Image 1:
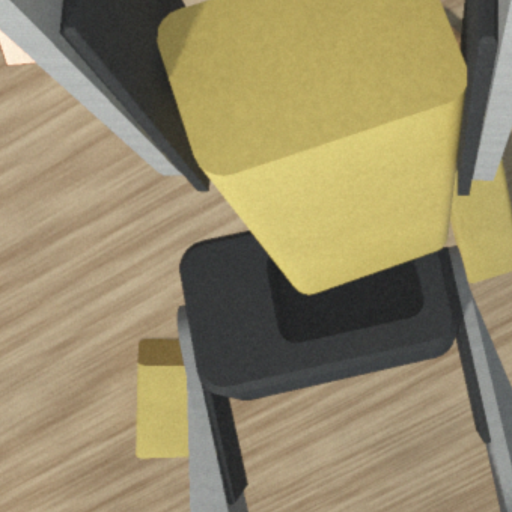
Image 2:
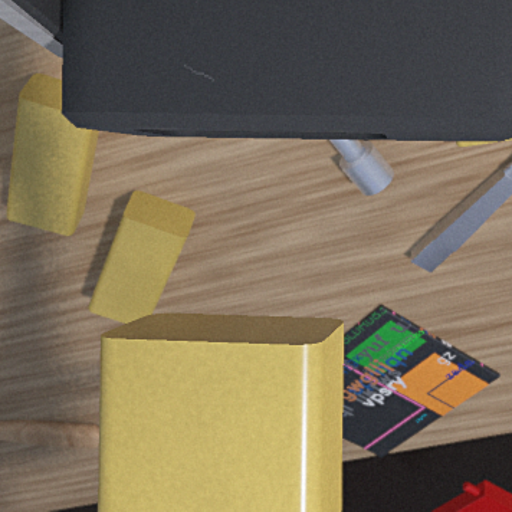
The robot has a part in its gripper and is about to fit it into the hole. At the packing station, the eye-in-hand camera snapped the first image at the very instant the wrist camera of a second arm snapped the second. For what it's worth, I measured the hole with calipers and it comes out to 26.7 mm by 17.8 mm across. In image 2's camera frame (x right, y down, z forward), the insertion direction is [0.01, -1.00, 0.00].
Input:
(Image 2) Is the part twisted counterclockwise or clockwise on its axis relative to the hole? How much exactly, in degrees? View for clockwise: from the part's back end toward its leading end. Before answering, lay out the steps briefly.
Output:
Across its leading end, its midline runs from (125, 324) to (334, 331)
Matched to the hole, that would run from (120, 326) to (336, 328)
So it's rolled about 7° counterclockwise
Answer: 7° counterclockwise

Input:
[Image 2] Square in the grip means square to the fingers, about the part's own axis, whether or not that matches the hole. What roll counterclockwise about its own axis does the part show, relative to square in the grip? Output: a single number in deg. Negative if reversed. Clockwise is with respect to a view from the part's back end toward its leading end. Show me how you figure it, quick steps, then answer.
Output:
Across its leading end, its midline runs from (125, 324) to (334, 331)
Square in the fingers, that would run from (114, 331) to (335, 323)
So it's rolled about 20° counterclockwise
Answer: +20

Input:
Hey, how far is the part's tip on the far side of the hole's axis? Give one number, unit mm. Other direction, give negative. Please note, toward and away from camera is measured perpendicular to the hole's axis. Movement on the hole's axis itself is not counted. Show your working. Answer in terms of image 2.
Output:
Leading end at (228, 327), hole at (268, 134)
Gap along the axis ≈ 22.7 mm
Pushed straight in, it lands at (231, 135)
Its miss has a component of 1.6 px to the far side
Scale that way ≈ 0.32 px/mm
Offset = 1.6 / 0.32 = 5.0 mm
Answer: +5.0
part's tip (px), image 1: (359, 223)
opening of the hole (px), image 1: (345, 282)
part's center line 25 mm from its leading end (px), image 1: (345, 174)
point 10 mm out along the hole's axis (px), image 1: (340, 271)
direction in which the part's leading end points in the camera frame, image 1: [-0.03, 0.20, 0.98]
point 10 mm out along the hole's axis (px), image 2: (267, 223)
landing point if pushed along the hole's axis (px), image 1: (367, 254)

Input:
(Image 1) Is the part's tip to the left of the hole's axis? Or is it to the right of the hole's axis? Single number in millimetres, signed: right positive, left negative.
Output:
+4.0

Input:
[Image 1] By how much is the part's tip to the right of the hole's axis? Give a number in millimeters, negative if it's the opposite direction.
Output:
+4.0

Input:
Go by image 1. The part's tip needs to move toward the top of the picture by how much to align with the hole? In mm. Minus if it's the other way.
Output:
-5.2

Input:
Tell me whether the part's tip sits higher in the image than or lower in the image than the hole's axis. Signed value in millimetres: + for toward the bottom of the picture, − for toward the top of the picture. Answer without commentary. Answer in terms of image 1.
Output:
-5.2
